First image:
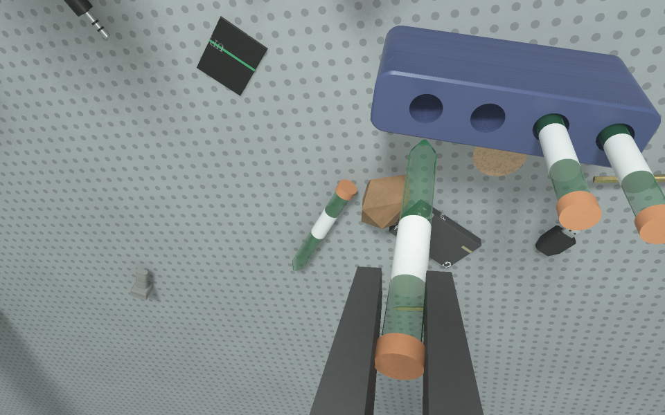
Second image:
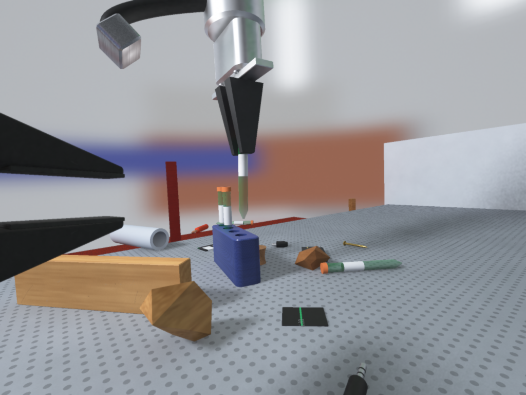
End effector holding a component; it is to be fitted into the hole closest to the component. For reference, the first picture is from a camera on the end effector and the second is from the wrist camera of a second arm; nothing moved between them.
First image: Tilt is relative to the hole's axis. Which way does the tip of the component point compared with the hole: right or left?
Right
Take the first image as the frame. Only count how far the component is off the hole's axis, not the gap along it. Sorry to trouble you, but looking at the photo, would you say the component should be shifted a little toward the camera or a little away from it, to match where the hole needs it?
toward
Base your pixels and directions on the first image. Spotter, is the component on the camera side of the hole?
No
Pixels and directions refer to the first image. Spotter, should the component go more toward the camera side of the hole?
Yes
